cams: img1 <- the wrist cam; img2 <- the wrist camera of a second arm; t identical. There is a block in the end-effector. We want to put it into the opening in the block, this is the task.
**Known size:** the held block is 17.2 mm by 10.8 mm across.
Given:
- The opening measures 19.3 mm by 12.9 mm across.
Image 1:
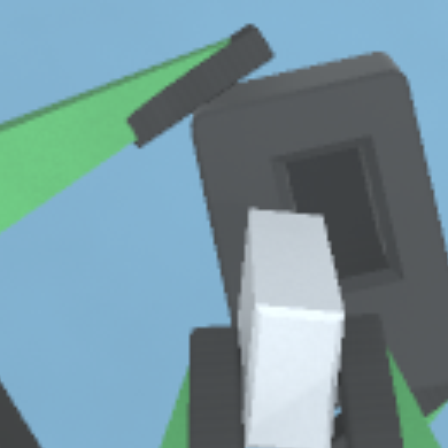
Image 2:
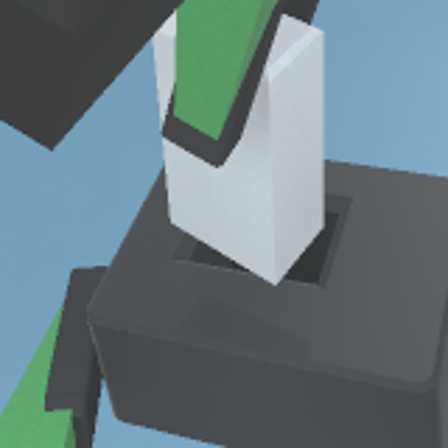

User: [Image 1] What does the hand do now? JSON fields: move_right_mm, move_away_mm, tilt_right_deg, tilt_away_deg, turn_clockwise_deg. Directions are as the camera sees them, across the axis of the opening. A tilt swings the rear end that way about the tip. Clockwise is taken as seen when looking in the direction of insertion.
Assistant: {"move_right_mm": 9.8, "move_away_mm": -2.6, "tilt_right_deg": 0, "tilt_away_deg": -5, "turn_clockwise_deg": -18}
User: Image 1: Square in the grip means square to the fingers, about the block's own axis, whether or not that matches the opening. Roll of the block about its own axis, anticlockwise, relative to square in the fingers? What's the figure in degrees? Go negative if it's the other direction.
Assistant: -10.5
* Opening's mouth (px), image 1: (337, 218)
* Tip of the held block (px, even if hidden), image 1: (279, 268)
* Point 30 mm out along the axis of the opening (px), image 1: (353, 281)
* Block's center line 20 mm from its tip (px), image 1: (286, 330)
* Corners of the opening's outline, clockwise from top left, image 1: (283, 166), (363, 148), (391, 271), (310, 289)
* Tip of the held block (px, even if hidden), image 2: (246, 229)
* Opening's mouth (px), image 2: (264, 228)
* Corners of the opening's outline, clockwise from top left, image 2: (218, 185), (338, 204), (316, 276), (187, 252)
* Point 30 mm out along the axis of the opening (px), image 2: (239, 65)
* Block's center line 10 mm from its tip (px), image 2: (244, 173)
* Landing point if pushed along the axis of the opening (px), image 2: (256, 287)
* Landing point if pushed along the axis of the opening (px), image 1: (278, 245)
